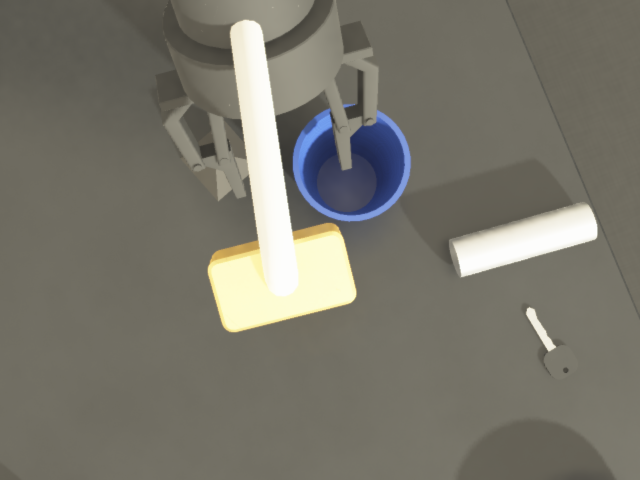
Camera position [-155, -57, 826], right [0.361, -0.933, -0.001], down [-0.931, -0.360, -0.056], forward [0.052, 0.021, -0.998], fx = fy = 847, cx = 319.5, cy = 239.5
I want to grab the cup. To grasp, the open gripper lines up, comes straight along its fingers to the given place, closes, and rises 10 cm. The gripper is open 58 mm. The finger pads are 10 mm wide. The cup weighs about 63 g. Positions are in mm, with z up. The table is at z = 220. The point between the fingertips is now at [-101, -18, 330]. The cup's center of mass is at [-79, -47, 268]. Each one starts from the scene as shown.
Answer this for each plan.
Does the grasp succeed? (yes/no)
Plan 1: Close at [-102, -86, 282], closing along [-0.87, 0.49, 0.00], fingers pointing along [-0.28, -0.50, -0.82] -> no
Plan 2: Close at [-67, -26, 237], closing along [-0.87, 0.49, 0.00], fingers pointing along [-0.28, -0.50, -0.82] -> no
